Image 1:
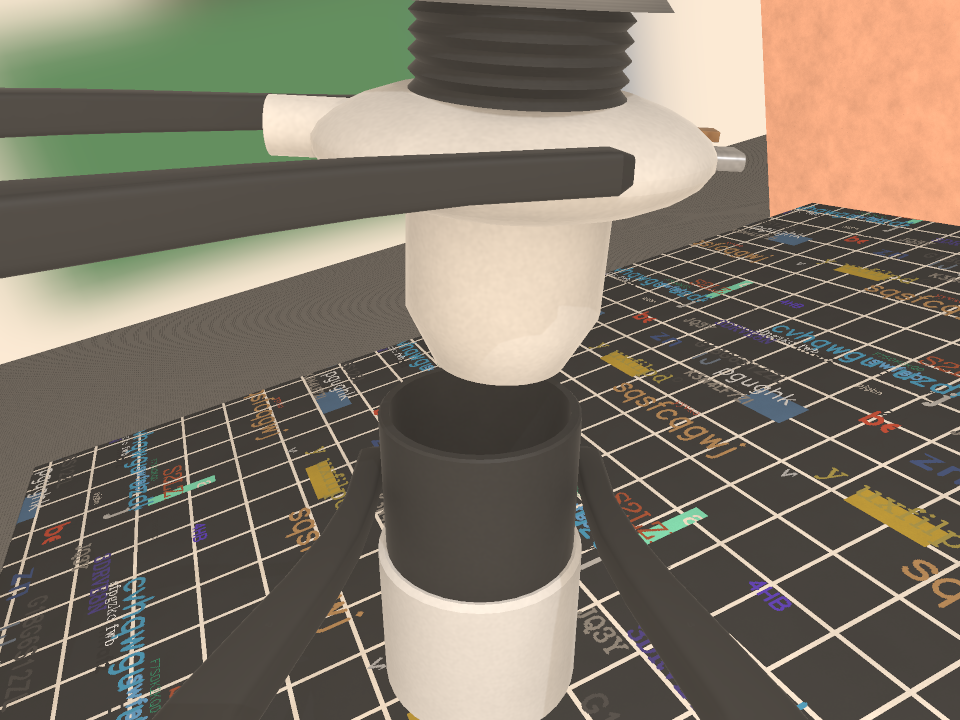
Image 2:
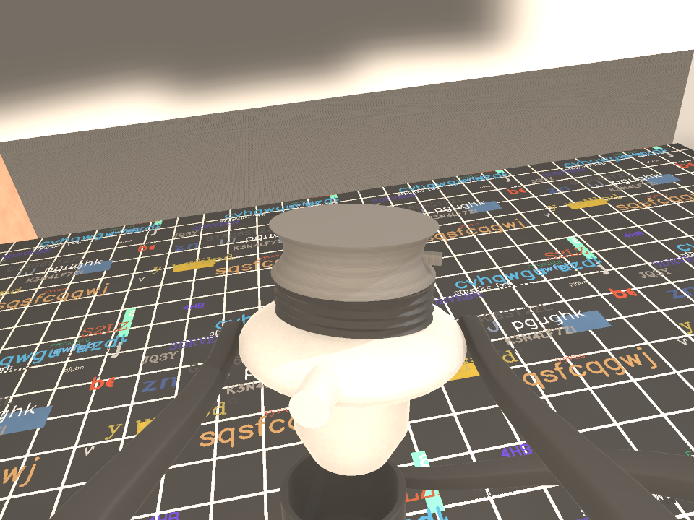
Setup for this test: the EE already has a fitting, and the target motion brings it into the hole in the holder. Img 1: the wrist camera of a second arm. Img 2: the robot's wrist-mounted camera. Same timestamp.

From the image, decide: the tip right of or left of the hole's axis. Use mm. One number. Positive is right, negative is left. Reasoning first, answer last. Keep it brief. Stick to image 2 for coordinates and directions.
Tip at (350, 448), hole at (343, 485)
Gap along the axis ≈ 10.1 mm
Pushed straight in, it lands at (351, 478)
Its miss has a component of 8.6 px right
Scale that way ≈ 3.71 px/mm
Offset = 8.6 / 3.71 = 2.3 mm
Answer: 2.3
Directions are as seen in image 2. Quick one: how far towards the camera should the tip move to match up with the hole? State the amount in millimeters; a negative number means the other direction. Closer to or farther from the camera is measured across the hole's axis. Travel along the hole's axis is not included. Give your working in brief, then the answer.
Image 2: tip at (350, 448), hole at (343, 485)
Image 1: tip at (499, 354), hole at (480, 406)
Let g be the gap along the axis, d the offset away from image 2's camera, and s the offset to the right in image 2
s ≈ 2.3 mm
In image 2 it looks 9.1 mm out along the axis: 0.73 g + 0.69 d - 0.01 s = 9.1
In image 1 it looks 3.0 mm across the axis (right is positive): 0.96 d + 0.27 s = 3.0
Solving: g = 10.2 mm, d = 2.5 mm
Answer: 2.5
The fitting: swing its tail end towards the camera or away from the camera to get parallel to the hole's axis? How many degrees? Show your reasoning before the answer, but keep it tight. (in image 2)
If it were straight, the fitting would be seen about 50° from end-on
It's seen about 52° from end-on
Its tail end leans 52 - 50 = 2° away from the camera, so its tip points towards the camera
Answer: Towards, 2 degrees
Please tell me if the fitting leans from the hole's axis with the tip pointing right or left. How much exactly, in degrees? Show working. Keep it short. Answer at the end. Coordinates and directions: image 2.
Tip at (350, 448)
50 mm back along its center line: (353, 270)
If it were straight, that would be at (346, 273)
The difference has a component of 7.3 px right
At about 4.28 px/mm, that's 7.3 / 4.28 = 1.7 mm
Its tail end leans asin(1.7 / 50) = 2° that way, so its tip points left
Answer: Left, 2 degrees
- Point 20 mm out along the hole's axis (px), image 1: (480, 292)
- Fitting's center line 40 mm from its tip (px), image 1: (516, 88)
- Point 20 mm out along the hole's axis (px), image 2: (341, 423)
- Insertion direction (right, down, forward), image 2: [0.02, 0.93, 0.36]
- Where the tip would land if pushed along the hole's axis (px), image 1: (498, 410)
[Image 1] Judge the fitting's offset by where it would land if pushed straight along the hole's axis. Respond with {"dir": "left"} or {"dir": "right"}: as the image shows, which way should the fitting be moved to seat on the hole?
{"dir": "left"}
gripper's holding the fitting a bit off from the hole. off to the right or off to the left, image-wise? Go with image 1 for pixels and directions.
to the right
